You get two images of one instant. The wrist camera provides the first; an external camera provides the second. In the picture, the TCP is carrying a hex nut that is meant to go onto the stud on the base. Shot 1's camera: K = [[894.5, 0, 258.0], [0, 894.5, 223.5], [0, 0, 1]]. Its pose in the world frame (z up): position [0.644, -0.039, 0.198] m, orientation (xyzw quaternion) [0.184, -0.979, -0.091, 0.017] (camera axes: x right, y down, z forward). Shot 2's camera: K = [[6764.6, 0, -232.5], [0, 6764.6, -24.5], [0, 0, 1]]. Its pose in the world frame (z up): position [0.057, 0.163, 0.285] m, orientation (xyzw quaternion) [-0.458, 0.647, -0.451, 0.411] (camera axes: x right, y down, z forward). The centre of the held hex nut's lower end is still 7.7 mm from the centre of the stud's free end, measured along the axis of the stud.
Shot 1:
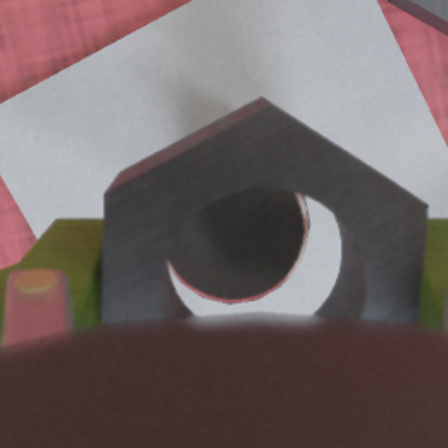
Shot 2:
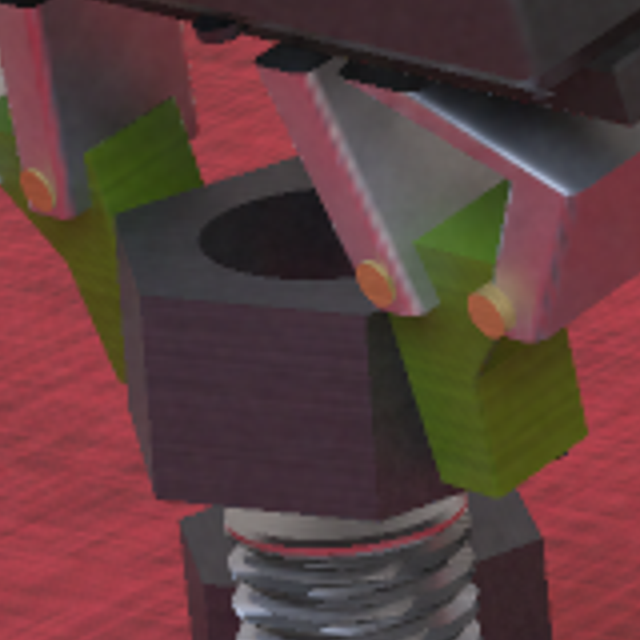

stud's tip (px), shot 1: (232, 230)
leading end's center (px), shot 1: (254, 253)
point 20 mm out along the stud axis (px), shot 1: (228, 259)
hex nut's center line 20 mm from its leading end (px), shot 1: (263, 289)
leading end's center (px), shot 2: (344, 435)
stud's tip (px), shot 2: (344, 499)
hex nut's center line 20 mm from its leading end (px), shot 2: (331, 236)
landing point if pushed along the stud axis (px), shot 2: (352, 512)
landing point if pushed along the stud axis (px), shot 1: (255, 242)
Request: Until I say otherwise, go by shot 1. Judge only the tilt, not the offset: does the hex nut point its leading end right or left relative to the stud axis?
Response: left
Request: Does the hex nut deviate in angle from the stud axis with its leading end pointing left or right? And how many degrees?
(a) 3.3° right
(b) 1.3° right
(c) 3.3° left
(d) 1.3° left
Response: c
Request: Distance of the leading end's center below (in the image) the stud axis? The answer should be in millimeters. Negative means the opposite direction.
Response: 1.9
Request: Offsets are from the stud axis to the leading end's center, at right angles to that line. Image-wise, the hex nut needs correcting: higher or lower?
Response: Higher
